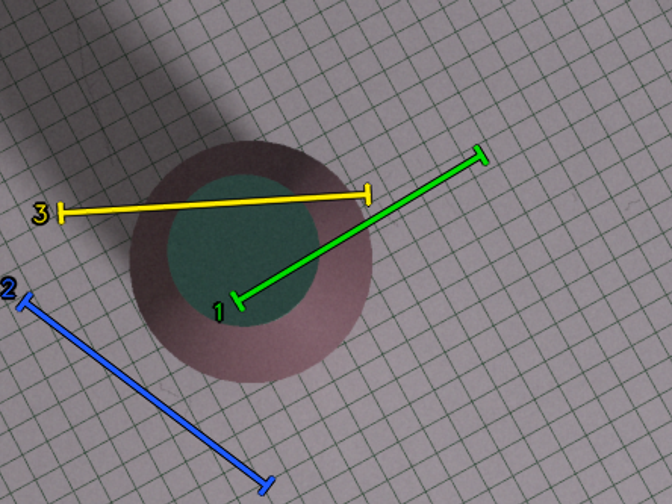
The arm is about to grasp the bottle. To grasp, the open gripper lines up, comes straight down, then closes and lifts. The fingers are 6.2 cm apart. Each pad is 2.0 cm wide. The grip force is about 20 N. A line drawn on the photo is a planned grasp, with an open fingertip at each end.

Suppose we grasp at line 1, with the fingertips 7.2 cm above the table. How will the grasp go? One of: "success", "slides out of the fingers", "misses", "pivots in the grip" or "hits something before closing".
hits something before closing
